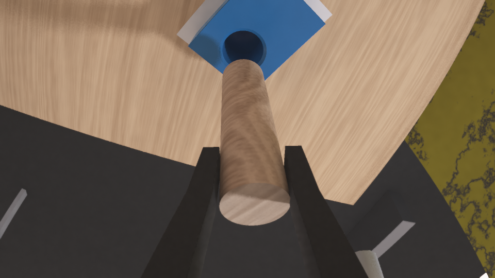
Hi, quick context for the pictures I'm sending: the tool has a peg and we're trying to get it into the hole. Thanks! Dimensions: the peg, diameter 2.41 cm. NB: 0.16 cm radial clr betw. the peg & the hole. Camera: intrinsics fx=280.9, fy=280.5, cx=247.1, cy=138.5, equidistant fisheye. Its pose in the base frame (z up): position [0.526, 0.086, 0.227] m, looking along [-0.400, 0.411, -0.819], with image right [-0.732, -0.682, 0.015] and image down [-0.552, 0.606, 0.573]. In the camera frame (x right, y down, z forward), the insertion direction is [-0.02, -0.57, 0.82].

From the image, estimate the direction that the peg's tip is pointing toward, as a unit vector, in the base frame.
[0.09, -0.03, -1.00]

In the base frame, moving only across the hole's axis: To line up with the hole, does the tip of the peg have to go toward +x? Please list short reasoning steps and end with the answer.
Move to the right ≈ 0.0 mm, along [-0.74, -0.68, 0.00]
Move further from the camera ≈ -8.9 mm, along [-0.68, 0.74, 0.00]
x: 0.0 × -0.74 + -8.9 × -0.68 = 6.1 mm
Final answer: Yes

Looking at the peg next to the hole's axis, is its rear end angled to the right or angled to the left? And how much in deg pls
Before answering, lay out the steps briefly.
Tip at [242, 77]
50 mm back along its center line: [248, 130]
If it were straight, that would be at [243, 122]
The difference has a component of 5.0 px to the right
At about 2.29 px/mm, that's 5.0 / 2.29 = 2.2 mm
Its rear end leans asin(2.2 / 50) = 3° that way, so its tip points to the left
Final answer: Right, 3°

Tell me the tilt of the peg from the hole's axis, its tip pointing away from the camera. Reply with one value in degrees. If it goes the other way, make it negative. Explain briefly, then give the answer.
Tip at [242, 77]
50 mm back along its center line: [248, 130]
If it were straight, that would be at [243, 122]
The difference has a component of 8.2 px further from the camera
At about 1.93 px/mm, that's 8.2 / 1.93 = 4.2 mm
Its rear end leans asin(4.2 / 50) = 5° that way, so its tip points nearer to the camera
Final answer: -5

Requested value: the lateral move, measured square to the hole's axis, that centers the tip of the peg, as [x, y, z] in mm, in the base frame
[6.1, -6.5, 0.0]

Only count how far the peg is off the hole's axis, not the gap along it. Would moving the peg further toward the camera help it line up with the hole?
Yes

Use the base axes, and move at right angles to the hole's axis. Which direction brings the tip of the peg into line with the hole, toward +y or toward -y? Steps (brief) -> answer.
Move to the right ≈ 0.0 mm, along [-0.74, -0.68, 0.00]
Move further from the camera ≈ -8.9 mm, along [-0.68, 0.74, 0.00]
y: 0.0 × -0.68 + -8.9 × 0.74 = -6.6 mm
Final answer: -y

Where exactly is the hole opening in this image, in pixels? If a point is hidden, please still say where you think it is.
[242, 51]

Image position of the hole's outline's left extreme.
[222, 51]

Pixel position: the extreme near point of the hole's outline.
[242, 31]

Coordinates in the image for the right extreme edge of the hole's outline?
[263, 51]

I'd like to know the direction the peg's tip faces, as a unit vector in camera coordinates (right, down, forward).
[-0.06, -0.64, 0.77]

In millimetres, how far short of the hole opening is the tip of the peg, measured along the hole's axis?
25.0 mm

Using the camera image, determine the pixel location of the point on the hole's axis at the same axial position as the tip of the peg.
[242, 63]

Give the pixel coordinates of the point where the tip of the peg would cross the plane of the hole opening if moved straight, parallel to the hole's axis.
[242, 63]

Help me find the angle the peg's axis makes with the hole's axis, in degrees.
6°

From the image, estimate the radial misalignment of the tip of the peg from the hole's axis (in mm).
8.9 mm
